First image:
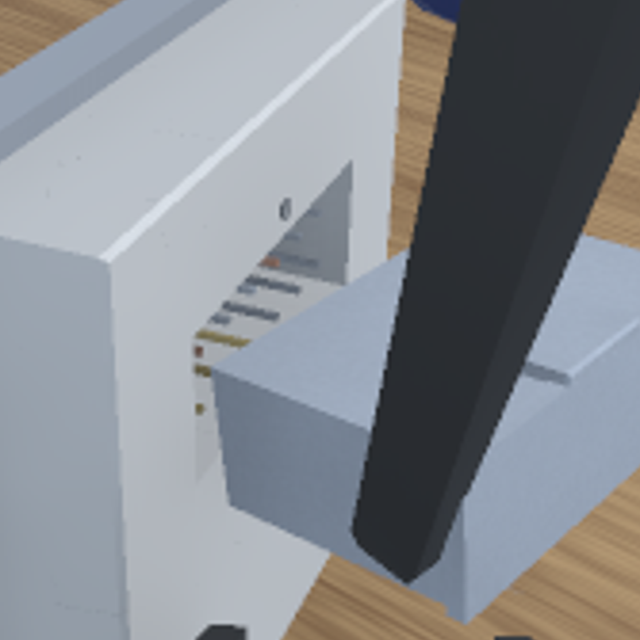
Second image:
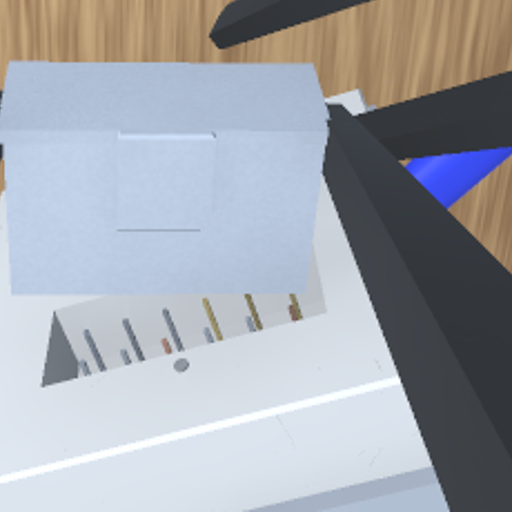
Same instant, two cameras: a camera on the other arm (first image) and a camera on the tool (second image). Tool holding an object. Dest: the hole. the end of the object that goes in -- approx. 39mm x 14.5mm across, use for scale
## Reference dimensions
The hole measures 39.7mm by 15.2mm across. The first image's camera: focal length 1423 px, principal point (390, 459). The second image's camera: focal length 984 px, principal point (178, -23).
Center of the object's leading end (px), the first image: (358, 345)
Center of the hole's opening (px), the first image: (281, 307)
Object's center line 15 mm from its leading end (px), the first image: (487, 391)
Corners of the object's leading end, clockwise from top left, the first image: (207, 365), (476, 205), (477, 329), (226, 503)
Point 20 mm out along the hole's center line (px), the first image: (483, 352)
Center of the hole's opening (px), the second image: (181, 311)
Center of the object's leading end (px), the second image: (158, 257)
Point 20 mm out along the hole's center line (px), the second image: (134, 195)
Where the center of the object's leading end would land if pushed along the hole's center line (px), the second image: (175, 299)
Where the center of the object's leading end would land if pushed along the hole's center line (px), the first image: (283, 328)

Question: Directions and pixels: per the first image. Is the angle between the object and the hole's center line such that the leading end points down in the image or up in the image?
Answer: Up

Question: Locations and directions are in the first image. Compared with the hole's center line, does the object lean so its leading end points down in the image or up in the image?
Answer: Up

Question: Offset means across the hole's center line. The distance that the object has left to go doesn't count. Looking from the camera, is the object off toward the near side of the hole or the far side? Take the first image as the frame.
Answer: Far side

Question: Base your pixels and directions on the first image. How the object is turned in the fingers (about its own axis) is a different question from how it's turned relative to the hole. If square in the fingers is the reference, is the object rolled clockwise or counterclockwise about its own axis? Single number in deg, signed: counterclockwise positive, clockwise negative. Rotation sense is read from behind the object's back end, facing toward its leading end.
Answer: 3

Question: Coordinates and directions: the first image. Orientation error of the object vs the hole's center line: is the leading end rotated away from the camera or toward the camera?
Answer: Away

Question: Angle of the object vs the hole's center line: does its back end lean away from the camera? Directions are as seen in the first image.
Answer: No

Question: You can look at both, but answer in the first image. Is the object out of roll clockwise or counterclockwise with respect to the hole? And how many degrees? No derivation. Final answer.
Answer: Counterclockwise, 2°

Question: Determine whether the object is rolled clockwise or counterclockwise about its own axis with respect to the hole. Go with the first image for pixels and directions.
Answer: Counterclockwise
